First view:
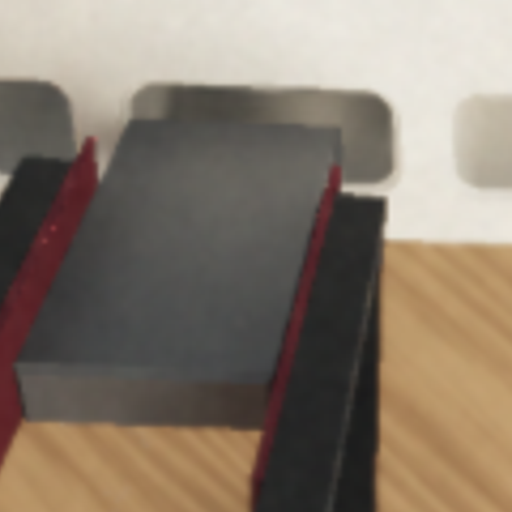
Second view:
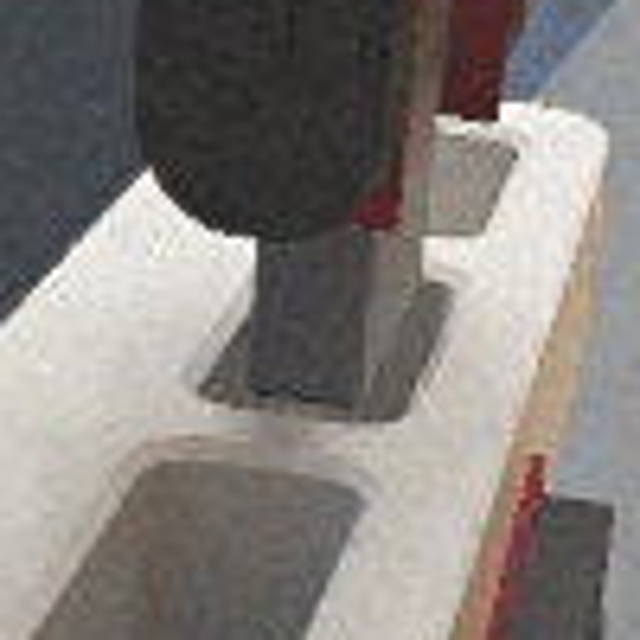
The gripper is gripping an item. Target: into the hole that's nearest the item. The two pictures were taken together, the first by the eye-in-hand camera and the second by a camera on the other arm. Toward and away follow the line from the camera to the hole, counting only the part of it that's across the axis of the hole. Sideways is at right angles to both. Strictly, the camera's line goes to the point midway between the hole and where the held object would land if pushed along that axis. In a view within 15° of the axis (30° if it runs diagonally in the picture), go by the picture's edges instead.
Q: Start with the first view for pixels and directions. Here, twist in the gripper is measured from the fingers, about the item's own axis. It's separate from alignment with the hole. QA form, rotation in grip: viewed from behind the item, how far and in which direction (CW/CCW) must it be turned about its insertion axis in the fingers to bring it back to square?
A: 6° CW

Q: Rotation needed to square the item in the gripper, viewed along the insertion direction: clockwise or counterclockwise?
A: Clockwise

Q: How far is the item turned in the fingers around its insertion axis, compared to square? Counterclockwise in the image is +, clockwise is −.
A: 6°

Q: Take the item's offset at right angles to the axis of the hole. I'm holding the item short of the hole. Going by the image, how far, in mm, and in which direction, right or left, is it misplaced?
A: 2.1 mm, left

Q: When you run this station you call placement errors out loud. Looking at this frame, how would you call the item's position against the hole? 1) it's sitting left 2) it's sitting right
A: 1

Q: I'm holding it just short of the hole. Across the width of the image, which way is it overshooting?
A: To the left.

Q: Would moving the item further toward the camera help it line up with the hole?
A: Yes

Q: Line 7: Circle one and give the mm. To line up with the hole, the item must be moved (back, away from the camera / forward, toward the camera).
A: Forward, toward the camera, 1.4 mm

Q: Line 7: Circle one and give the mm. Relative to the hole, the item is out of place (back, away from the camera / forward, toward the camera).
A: Back, away from the camera, 1.4 mm
